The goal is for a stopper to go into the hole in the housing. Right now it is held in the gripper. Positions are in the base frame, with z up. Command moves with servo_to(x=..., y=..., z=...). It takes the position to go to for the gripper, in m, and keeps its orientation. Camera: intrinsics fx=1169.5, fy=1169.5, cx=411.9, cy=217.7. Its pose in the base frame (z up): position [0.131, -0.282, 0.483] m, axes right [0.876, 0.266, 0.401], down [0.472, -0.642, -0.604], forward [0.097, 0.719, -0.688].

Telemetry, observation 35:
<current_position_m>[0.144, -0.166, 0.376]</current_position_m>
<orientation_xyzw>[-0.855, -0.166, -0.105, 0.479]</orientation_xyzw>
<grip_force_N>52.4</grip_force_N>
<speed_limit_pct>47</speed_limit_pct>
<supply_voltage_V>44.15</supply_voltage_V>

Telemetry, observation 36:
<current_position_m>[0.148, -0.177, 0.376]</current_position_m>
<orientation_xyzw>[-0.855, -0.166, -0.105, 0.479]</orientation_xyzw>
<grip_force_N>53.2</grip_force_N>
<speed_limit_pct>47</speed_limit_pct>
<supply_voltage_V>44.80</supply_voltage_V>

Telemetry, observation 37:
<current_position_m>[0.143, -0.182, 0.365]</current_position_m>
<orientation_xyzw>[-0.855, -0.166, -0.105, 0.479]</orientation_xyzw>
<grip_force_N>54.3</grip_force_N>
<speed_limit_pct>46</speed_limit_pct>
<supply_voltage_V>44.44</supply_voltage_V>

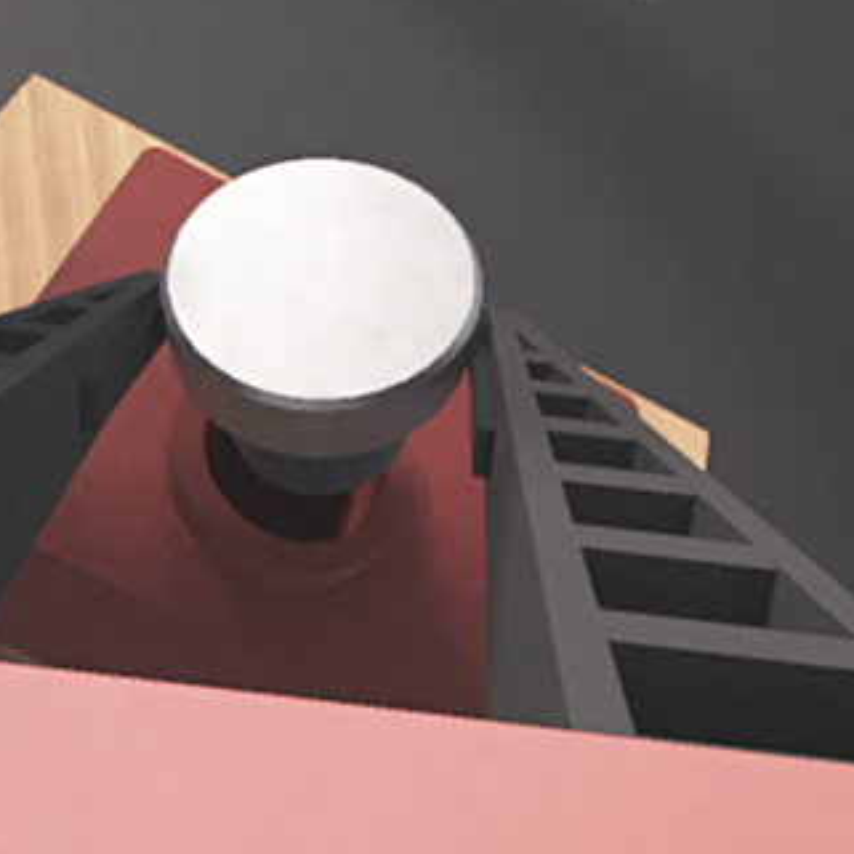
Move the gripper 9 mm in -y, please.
servo_to(x=0.143, y=-0.191, z=0.365)
